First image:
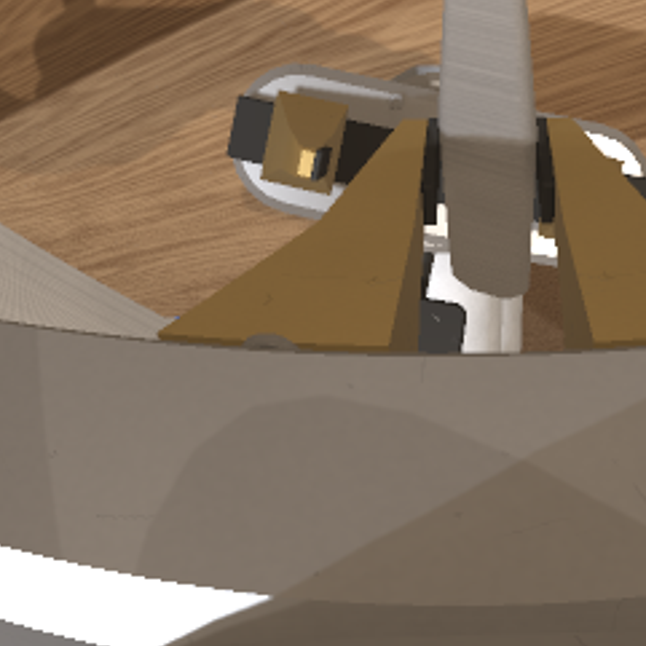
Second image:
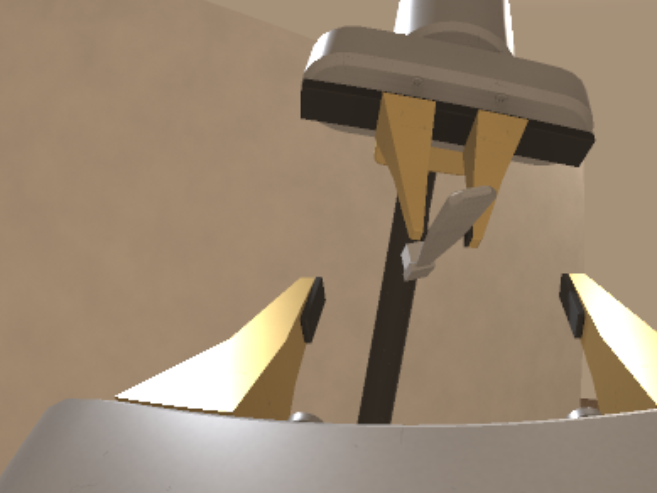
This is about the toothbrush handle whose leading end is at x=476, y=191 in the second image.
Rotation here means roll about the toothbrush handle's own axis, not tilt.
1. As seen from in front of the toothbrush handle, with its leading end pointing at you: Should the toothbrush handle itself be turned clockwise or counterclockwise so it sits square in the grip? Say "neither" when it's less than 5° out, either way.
Clockwise
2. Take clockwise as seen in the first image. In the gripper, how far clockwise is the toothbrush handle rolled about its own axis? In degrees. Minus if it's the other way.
20
